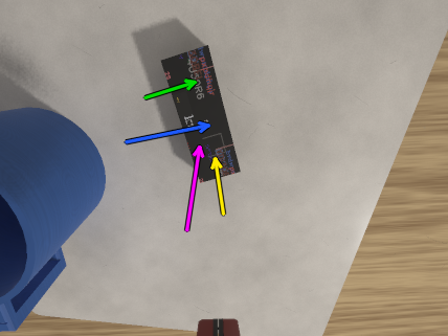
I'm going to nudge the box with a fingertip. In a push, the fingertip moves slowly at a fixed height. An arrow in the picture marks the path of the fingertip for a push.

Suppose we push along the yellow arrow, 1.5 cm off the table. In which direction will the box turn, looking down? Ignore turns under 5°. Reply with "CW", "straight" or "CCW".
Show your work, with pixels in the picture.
The push goes from (223, 213) to (215, 159).
In the picture, it goes mostly up.
The center of mass is at (204, 118).
The push's line passes through the center of mass.
Pushing up, through the center of mass, slides it with almost no turn.
Answer: straight
